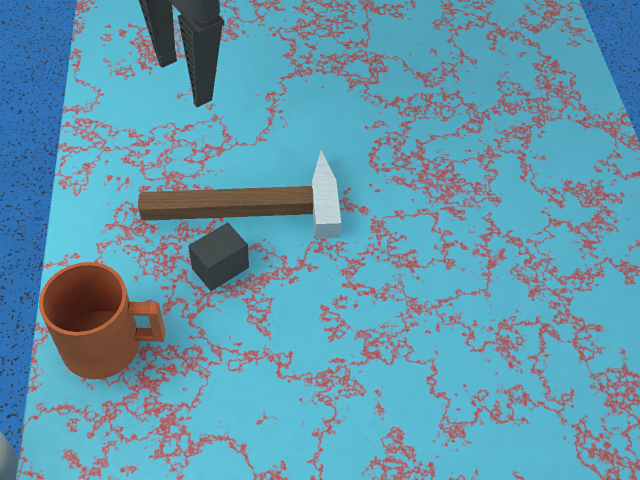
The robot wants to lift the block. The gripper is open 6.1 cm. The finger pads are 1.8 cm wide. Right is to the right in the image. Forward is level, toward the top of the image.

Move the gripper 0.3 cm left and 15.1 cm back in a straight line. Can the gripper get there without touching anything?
Yes
